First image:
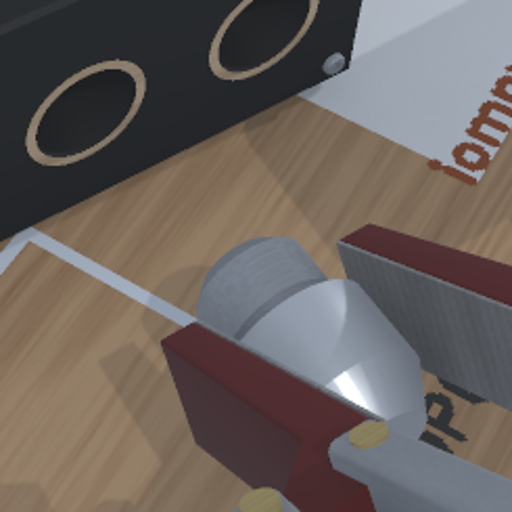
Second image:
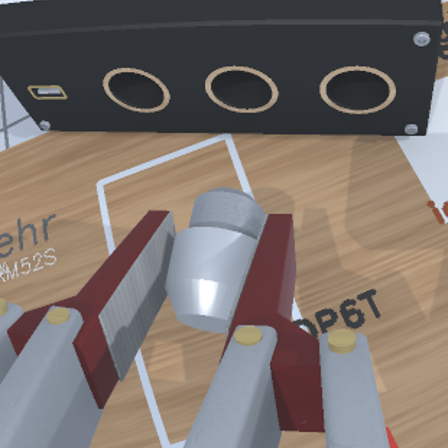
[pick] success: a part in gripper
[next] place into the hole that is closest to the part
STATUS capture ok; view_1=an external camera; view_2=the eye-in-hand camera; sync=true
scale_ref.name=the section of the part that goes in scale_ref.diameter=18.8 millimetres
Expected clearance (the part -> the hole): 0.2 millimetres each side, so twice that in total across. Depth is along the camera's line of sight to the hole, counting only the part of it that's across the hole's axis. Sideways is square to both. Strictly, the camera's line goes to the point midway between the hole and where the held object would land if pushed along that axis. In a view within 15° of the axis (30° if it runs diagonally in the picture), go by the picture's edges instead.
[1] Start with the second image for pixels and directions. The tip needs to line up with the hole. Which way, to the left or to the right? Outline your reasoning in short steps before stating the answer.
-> Tip at x=230, y=199, hole at x=241, y=90
Gap along the axis ≈ 38.2 mm
Pushed straight in, it lands at x=250, y=87
Its miss has a component of 7.9 px to the right
Scale that way ≈ 3.25 px/mm
Offset = 7.9 / 3.25 = 2.4 mm
Final answer: left
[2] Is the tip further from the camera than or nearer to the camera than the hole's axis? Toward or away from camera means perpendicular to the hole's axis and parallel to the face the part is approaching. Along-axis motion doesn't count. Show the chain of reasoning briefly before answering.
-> The second image: tip at x=230, y=199, hole at x=241, y=90
The first image: tip at x=238, y=269, hole at x=86, y=113
Let g be the gap along the axis, d the offset away from the second image's camera, and s the offset to the right in the second image
s ≈ 2.4 mm
In the second image it looks 28.8 mm out along the axis: 0.79 g + 0.61 d - 0.01 s = 28.8
In the first image it looks 3.5 mm across the axis (right is positive): -0.65 d + 0.76 s = 3.5
Solving: g = 38.5 mm, d = -2.6 mm
Final answer: nearer
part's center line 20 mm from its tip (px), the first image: x=318, y=371
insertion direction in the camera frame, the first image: [-0.51, -0.63, 0.58]
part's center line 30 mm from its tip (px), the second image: x=212, y=308
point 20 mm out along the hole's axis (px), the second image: x=231, y=145
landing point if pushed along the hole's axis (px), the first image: x=102, y=99
